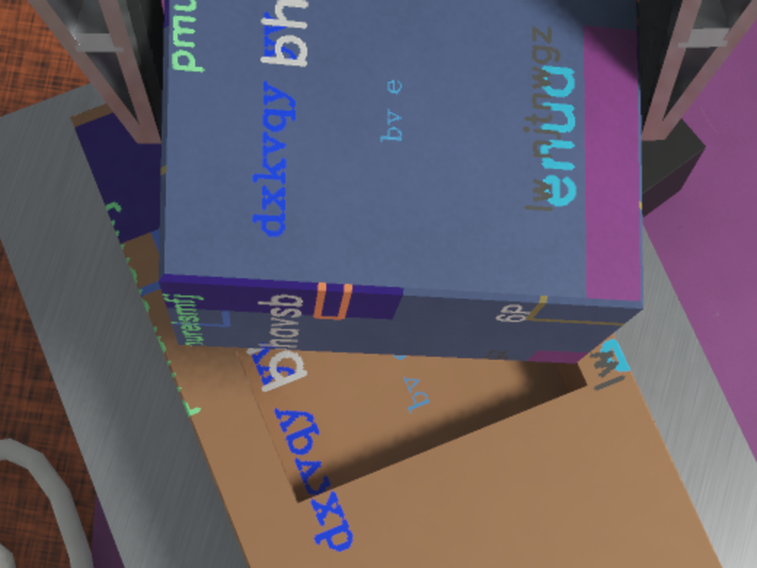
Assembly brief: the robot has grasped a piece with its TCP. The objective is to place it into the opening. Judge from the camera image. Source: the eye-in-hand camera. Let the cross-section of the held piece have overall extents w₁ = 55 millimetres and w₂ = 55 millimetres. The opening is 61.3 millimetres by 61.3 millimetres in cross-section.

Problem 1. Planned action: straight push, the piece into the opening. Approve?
No. Swing the piece's top 8° left and 4° away from the camera, pivoting on its leading end. Turn it 22° counterclockwise, as seen from its top. Then guide it straight in.
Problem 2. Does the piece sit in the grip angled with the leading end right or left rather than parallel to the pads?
Left
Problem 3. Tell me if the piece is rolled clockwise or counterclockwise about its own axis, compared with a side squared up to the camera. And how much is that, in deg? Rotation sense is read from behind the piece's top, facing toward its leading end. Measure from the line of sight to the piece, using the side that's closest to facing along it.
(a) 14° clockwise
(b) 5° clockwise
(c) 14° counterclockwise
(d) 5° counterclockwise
c
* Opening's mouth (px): [383, 304]
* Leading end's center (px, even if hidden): [383, 162]
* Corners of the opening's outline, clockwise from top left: [184, 226], [465, 117], [587, 385], [297, 503]
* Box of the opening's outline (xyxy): [184, 117, 587, 503]
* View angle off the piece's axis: 29°
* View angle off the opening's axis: 23°
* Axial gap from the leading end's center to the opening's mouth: 52.4 mm
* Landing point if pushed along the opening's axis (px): [386, 313]
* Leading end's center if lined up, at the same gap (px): [379, 151]
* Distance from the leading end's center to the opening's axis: 1.8 mm
